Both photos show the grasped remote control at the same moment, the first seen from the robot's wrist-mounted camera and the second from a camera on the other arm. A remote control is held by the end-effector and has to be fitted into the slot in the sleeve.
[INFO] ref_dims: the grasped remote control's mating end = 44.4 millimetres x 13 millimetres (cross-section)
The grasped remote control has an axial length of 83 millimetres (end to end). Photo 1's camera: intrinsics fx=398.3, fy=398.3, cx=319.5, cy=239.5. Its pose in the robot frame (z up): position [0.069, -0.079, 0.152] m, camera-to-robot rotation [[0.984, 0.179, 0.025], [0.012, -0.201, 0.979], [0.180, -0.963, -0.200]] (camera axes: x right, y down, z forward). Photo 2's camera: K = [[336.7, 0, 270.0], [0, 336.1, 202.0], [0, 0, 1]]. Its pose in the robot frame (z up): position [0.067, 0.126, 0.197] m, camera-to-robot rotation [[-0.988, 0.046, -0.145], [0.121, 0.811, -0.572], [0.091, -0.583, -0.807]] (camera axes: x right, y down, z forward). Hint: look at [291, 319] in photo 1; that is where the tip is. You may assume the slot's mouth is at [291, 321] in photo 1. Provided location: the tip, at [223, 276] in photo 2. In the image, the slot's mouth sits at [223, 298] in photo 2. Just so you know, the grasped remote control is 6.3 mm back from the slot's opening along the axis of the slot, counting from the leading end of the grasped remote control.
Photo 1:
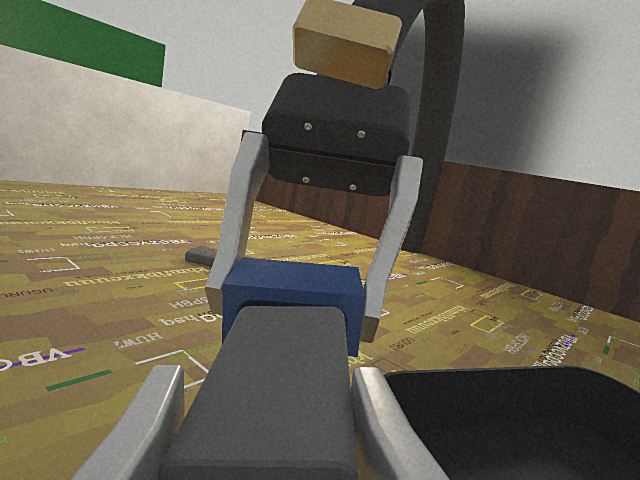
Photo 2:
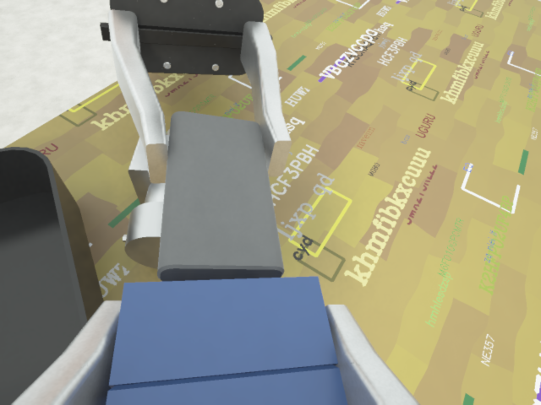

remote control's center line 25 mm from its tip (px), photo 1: [284, 350]
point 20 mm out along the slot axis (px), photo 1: [287, 344]
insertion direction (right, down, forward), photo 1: [0.02, -0.25, 0.97]
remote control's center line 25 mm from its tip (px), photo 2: [220, 218]
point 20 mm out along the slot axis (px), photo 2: [221, 248]
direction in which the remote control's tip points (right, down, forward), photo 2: [0.13, 0.78, -0.61]
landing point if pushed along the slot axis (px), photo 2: [224, 293]
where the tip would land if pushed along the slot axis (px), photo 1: [292, 313]
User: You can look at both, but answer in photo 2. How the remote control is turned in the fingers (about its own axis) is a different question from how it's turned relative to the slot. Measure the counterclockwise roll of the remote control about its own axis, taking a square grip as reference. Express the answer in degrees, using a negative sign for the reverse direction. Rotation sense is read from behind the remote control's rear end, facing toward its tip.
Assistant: 5
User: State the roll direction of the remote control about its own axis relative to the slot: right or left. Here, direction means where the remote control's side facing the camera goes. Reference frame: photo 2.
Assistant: right
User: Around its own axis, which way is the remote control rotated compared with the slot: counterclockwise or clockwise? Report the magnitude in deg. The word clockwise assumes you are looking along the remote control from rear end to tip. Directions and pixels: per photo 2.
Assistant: 5 degrees counterclockwise
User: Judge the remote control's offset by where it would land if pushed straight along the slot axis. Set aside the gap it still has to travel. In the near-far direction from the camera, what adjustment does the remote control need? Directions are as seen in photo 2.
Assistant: Move it farther from the camera.
